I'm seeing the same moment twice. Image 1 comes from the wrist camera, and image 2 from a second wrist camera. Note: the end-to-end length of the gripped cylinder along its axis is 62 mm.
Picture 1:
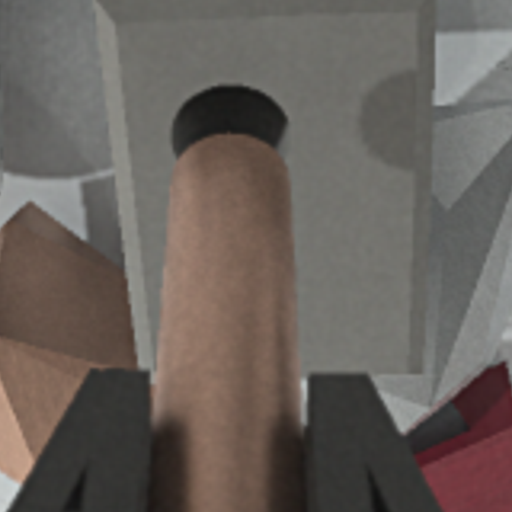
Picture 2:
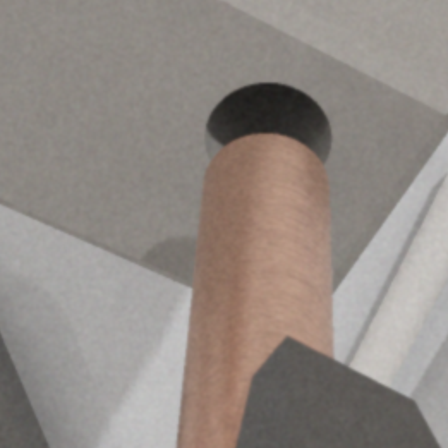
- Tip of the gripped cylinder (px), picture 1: [230, 184]
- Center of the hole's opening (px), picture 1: [231, 137]
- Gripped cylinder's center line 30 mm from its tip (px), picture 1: [228, 403]
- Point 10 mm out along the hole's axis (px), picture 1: [229, 193]
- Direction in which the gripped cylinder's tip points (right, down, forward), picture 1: [0.00, -0.62, 0.78]
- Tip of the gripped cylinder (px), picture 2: [266, 189]
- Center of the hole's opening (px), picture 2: [268, 139]
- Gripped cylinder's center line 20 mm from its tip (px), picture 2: [260, 329]
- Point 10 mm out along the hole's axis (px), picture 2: [266, 197]
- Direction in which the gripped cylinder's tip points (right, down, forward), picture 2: [0.01, -0.62, 0.78]
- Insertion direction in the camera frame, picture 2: [0.00, -0.62, 0.78]
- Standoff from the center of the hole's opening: 8.5 mm
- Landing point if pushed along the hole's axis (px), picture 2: [267, 139]
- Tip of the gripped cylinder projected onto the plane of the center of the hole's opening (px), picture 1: [231, 137]
